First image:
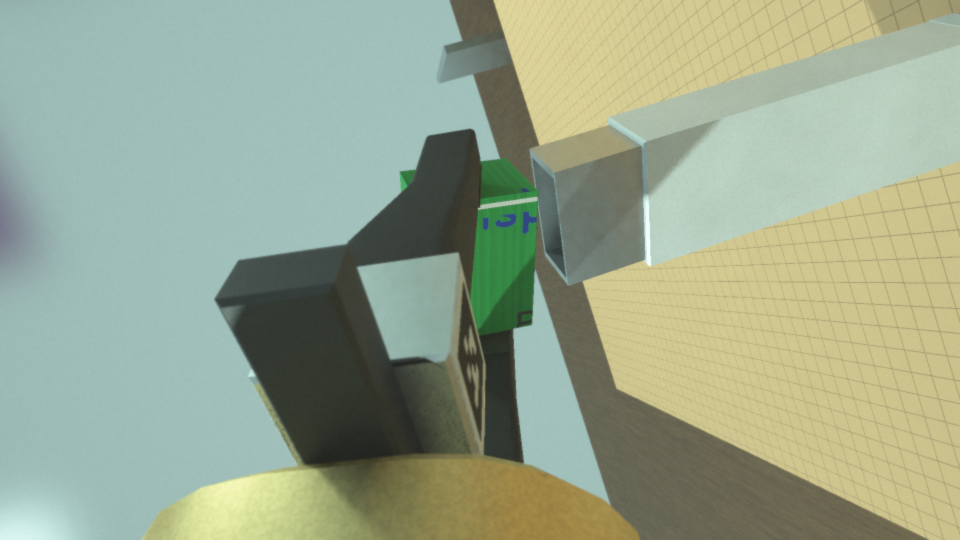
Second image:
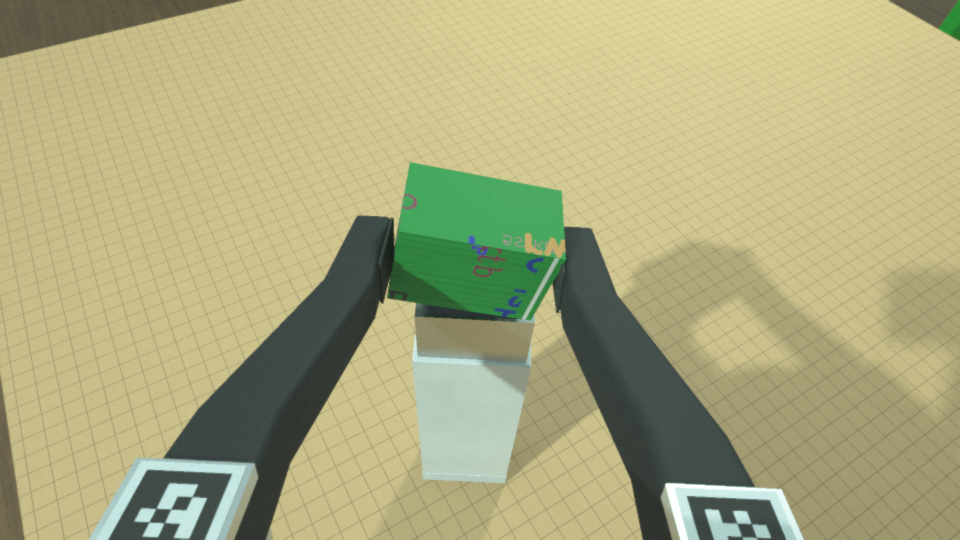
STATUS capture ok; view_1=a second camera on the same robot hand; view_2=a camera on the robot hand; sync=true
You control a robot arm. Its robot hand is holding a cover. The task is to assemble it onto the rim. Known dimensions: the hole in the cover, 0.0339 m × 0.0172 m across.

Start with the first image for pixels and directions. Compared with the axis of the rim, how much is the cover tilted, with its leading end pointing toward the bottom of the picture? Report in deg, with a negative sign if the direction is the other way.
8

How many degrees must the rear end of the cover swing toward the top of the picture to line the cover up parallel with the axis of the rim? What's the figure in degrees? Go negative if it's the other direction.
-8

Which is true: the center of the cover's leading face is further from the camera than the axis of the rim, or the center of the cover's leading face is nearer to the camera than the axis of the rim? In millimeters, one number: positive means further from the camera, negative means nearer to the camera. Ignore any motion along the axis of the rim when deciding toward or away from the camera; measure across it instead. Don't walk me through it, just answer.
2.0

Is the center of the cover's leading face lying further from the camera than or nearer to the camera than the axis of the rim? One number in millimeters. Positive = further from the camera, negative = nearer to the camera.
2.0

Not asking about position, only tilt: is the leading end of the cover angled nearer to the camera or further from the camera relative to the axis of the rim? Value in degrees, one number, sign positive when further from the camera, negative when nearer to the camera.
7

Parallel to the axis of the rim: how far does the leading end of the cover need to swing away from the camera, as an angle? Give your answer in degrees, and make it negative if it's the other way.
-7

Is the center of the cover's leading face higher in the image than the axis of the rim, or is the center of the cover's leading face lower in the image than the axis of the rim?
lower

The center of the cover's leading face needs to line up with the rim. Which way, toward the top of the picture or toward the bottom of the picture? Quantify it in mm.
3.5 mm up

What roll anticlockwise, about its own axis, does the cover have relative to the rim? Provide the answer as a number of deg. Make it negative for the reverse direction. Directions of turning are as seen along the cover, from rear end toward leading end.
0

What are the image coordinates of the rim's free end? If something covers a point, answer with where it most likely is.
[549, 218]

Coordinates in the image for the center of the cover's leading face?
[519, 242]

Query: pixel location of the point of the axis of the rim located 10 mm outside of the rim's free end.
[513, 229]

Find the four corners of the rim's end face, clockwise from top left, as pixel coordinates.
[529, 148], [554, 172], [568, 285], [545, 255]

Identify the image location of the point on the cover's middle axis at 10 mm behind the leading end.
[483, 248]

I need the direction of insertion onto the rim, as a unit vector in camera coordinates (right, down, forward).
[0.94, -0.31, 0.14]

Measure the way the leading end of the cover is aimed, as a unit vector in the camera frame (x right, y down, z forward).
[0.95, -0.17, 0.26]

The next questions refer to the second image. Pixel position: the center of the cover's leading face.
[462, 276]

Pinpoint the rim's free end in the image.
[475, 295]

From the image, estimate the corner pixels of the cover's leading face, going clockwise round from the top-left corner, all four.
[396, 233], [529, 256], [530, 321], [386, 299]

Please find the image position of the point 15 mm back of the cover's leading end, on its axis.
[474, 243]

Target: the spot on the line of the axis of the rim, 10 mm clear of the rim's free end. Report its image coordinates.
[477, 274]

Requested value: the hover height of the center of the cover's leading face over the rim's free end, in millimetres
8.8

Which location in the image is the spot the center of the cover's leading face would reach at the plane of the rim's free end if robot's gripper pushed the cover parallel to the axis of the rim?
[461, 295]

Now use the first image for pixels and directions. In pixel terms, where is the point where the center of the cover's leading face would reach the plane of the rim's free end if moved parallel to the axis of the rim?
[551, 231]

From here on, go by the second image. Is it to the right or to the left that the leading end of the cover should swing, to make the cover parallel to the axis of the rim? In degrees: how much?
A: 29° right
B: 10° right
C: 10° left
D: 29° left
B

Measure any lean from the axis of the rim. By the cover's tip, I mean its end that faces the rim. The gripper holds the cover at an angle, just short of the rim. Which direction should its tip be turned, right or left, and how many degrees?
Right, 10 degrees
